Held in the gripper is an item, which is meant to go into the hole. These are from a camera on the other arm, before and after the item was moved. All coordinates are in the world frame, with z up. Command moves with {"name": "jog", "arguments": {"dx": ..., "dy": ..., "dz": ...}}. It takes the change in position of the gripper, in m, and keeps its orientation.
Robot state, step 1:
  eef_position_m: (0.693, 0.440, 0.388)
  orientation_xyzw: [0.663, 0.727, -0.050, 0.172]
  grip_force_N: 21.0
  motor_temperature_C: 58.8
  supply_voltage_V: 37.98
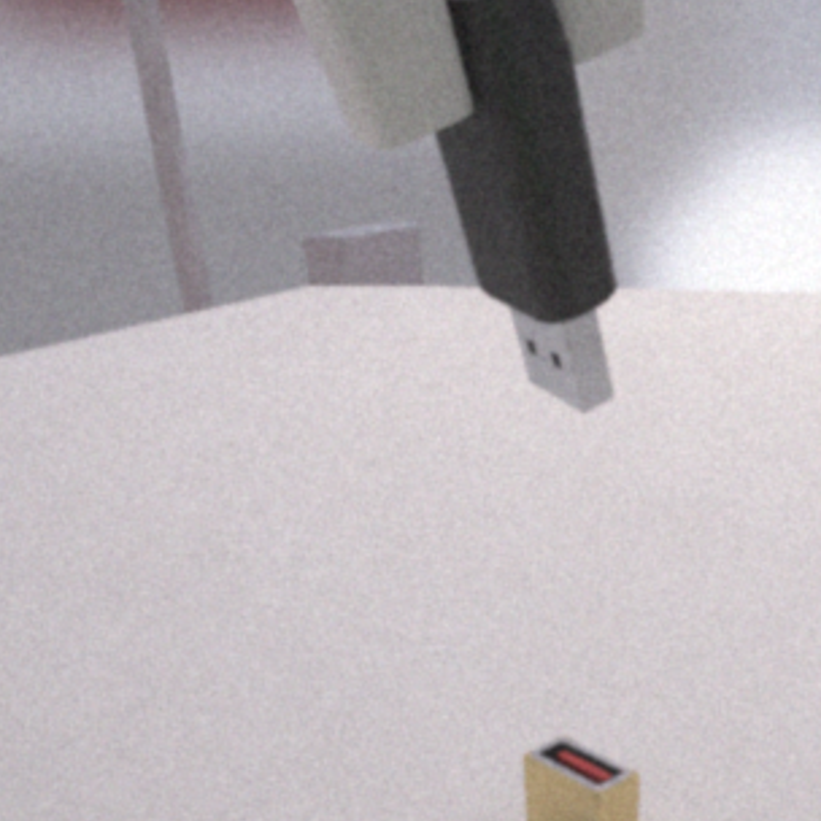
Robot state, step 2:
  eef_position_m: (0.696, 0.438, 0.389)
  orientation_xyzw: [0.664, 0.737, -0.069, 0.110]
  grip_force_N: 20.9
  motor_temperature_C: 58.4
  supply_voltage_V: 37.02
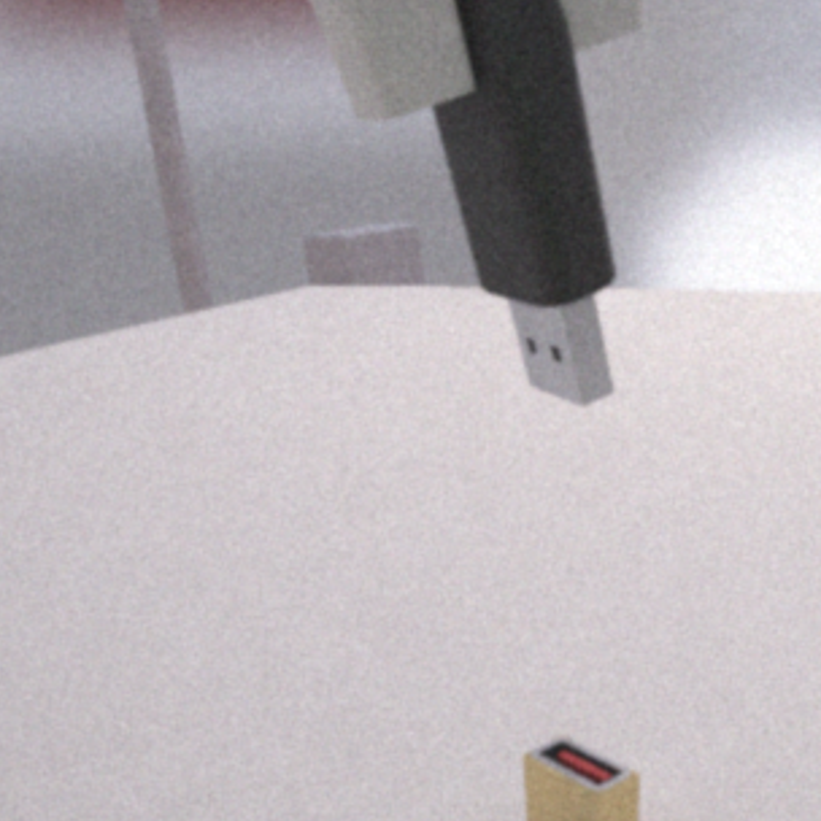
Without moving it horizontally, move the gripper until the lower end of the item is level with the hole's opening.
{"name": "jog", "arguments": {"dx": 0.000, "dy": 0.000, "dz": -0.051}}
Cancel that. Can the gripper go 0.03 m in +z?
{"name": "jog", "arguments": {"dx": 0.000, "dy": 0.000, "dz": 0.030}}
